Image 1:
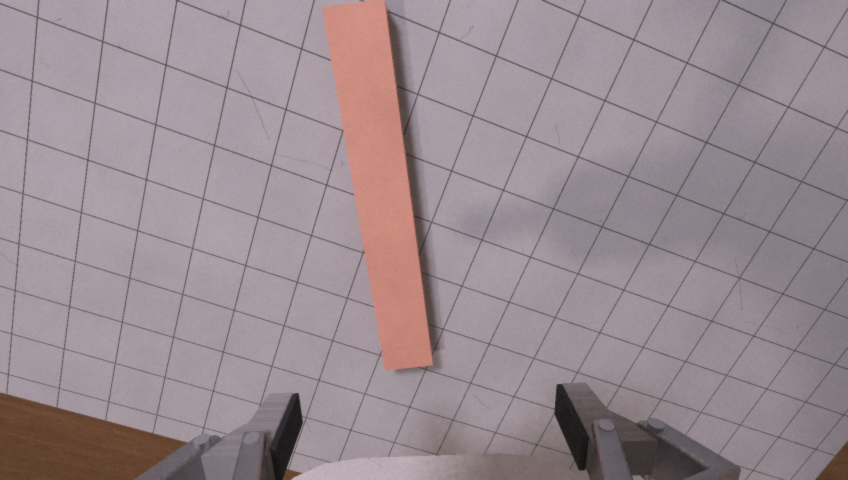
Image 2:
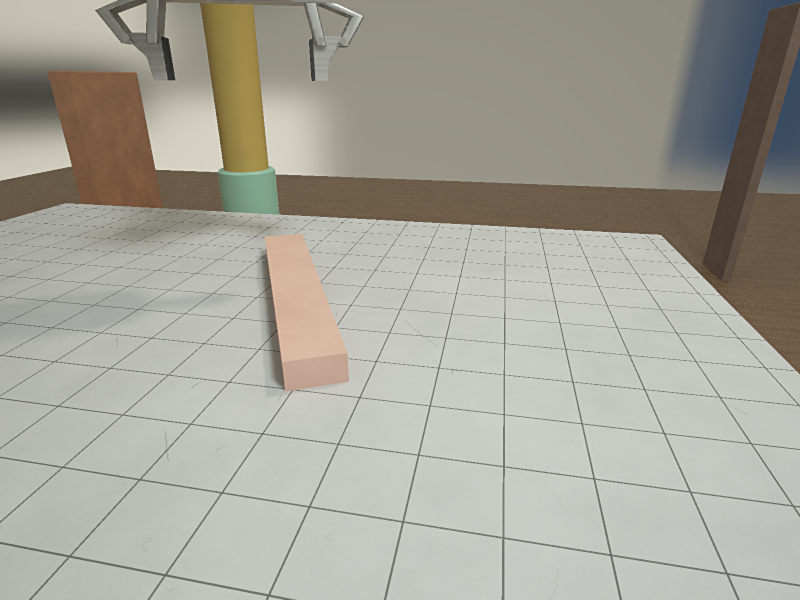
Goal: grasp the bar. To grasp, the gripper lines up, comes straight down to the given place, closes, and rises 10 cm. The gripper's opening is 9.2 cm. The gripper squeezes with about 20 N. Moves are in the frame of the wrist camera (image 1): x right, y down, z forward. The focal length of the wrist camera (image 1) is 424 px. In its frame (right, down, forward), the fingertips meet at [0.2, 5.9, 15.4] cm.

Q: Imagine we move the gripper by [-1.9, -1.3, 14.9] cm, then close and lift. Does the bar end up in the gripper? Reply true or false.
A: true

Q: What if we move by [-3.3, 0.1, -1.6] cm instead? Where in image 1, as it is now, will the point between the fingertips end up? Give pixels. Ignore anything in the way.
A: [328, 424]

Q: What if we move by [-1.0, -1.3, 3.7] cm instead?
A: [405, 341]
